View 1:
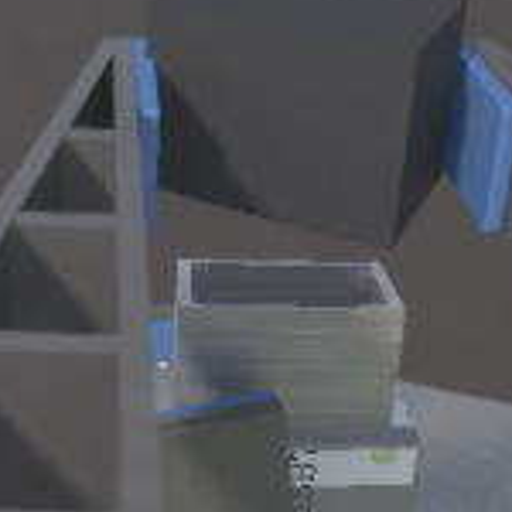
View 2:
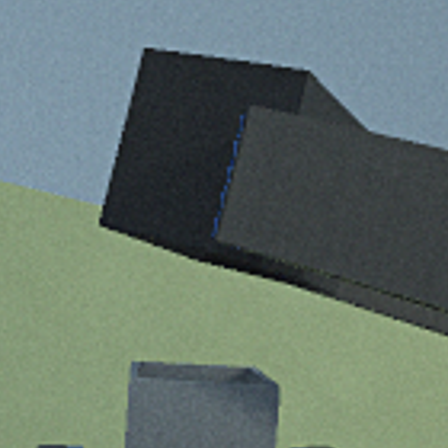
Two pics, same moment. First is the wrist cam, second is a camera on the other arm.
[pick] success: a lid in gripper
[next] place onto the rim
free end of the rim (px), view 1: [286, 284]
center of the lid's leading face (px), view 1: [297, 180]
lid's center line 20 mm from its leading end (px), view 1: [312, 18]
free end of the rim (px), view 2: [198, 372]
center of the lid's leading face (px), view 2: [225, 263]
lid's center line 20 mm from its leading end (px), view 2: [263, 110]
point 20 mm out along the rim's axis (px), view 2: [206, 212]
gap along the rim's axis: 13.8 mm
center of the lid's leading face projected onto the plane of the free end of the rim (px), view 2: [219, 373]
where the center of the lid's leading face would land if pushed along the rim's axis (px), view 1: [289, 291]

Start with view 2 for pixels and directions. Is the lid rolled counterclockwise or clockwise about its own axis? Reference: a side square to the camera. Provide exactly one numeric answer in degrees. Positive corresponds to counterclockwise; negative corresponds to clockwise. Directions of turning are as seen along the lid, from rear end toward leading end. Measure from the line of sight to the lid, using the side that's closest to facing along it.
-23

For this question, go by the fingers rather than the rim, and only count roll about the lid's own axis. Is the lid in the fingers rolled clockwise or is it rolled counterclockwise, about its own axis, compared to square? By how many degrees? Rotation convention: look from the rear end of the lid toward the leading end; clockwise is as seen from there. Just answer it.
clockwise, 31°

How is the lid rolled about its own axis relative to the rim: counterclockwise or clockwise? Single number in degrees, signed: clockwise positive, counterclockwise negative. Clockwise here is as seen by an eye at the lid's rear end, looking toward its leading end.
28

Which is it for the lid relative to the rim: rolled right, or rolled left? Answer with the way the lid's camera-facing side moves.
left

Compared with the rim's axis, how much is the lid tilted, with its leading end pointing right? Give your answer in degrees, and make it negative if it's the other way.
-12

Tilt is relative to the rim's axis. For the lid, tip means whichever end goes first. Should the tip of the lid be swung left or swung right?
It should be swung right.

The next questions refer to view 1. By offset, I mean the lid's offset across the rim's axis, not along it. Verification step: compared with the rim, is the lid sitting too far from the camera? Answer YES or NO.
NO

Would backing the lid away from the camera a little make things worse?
No
